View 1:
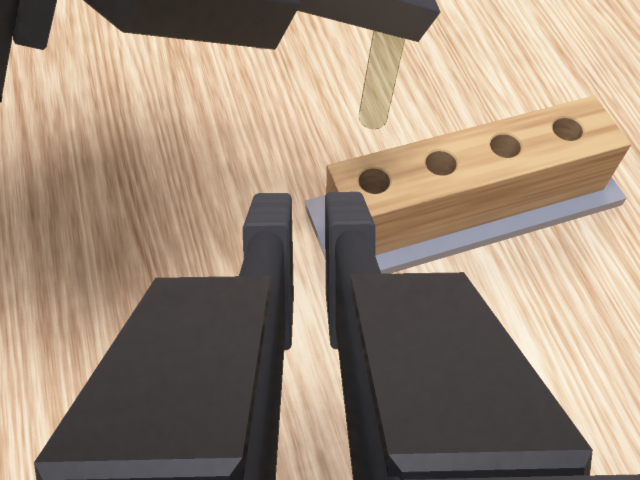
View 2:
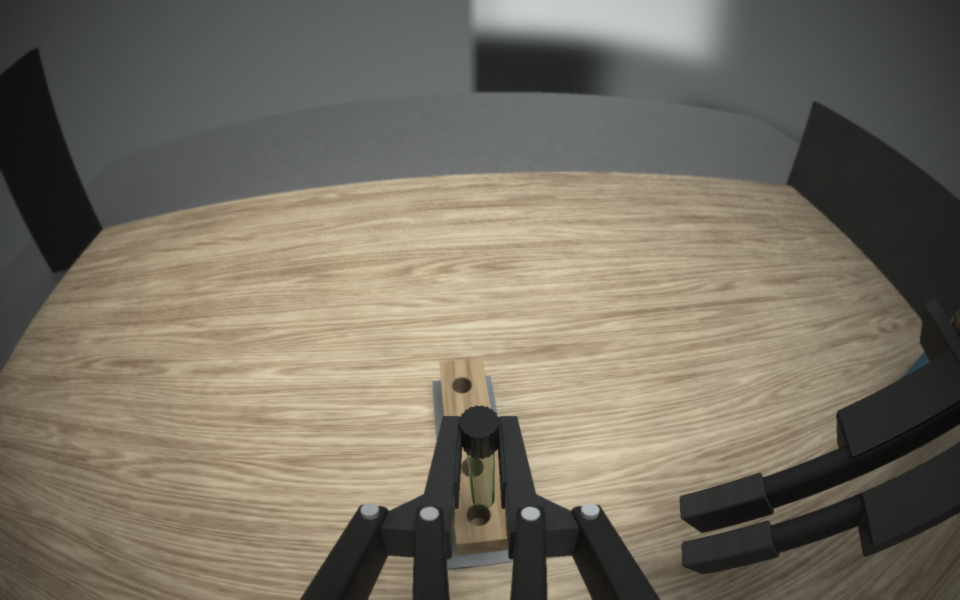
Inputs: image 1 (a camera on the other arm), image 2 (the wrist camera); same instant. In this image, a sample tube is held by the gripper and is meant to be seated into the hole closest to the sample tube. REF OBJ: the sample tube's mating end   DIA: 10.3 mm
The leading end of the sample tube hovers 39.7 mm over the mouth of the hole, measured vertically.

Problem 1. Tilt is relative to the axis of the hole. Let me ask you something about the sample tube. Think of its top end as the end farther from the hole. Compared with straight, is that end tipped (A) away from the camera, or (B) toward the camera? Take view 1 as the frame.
A
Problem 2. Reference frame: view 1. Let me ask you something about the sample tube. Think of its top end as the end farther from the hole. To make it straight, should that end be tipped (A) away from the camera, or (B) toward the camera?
B
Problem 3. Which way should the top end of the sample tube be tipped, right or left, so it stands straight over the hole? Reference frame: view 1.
It should be tipped left.
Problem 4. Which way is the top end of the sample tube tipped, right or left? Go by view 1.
It's tipped right.
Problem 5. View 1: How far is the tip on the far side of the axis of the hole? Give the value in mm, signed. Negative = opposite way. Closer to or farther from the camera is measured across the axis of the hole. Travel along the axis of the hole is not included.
-3.5
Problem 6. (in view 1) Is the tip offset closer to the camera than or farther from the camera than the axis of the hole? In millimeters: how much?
closer, 3.5 mm
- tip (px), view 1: (372, 119)
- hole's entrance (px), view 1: (374, 180)
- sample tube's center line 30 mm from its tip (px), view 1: (385, 52)
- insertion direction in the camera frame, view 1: [-0.01, 0.52, 0.85]
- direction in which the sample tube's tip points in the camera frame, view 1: [-0.08, 0.56, 0.83]
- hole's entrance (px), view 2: (478, 514)
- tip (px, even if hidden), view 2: (483, 499)
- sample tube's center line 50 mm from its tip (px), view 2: (480, 444)
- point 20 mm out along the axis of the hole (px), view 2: (478, 503)
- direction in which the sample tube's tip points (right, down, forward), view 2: [0.03, 0.78, 0.62]
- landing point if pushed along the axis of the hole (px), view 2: (482, 522)
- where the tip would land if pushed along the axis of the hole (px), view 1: (365, 186)
